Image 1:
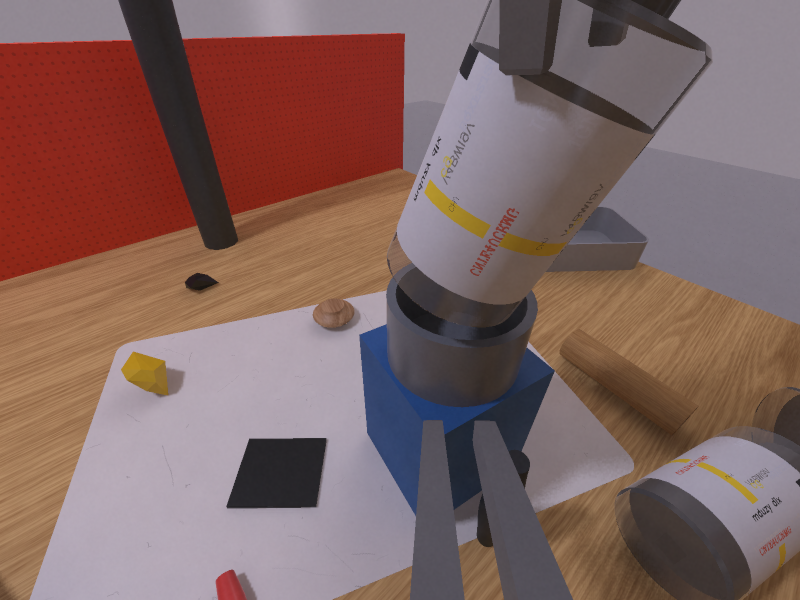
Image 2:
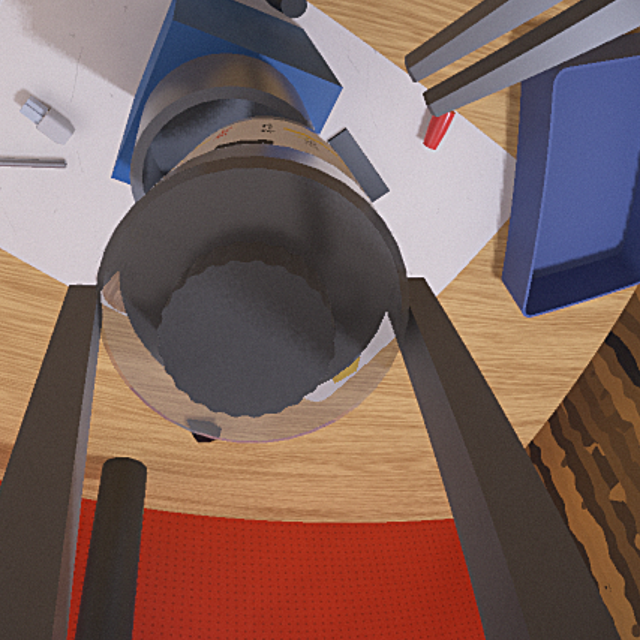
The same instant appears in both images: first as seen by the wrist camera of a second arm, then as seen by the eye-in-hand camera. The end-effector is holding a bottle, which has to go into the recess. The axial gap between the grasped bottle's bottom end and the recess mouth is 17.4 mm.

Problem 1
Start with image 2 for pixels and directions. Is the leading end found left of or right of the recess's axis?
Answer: right

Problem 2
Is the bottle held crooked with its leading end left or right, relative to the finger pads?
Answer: right

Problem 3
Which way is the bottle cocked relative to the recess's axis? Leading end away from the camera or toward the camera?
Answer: away

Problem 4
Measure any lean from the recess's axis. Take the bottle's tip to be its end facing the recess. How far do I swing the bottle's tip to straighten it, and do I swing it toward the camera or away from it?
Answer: 19°, toward the camera

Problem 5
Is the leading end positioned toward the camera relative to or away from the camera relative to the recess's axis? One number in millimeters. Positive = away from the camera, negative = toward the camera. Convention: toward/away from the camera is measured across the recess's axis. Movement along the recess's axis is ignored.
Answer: 2.5

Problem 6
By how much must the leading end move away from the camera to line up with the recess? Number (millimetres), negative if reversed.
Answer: -2.5

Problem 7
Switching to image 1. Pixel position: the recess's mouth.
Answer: [460, 294]

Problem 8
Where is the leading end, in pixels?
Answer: [450, 277]

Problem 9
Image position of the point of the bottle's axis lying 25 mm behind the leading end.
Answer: [475, 234]

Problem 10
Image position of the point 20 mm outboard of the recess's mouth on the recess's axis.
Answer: [465, 261]

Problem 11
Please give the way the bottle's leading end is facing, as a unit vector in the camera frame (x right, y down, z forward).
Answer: [-0.33, 0.69, 0.64]

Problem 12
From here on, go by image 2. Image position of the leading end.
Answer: [264, 202]

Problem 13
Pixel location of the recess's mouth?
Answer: [228, 179]

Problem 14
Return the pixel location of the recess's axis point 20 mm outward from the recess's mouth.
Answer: [230, 205]

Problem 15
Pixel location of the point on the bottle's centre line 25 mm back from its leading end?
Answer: [262, 219]

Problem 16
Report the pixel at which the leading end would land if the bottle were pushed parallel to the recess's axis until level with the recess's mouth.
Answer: [260, 180]

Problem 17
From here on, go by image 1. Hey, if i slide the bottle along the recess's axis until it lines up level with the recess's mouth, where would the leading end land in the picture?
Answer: [447, 305]

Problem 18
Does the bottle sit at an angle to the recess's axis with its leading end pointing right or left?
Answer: left

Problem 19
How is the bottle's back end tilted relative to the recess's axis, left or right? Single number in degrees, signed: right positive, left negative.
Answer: 19

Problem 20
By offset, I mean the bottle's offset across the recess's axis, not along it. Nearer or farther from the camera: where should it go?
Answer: farther

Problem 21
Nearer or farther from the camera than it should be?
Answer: nearer
